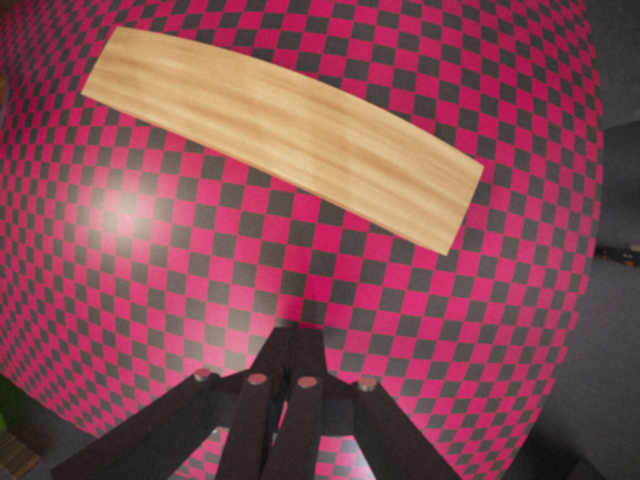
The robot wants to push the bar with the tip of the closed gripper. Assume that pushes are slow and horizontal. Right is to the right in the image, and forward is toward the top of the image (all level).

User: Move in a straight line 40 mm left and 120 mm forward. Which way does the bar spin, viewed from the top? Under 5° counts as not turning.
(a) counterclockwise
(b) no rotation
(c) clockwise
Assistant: c
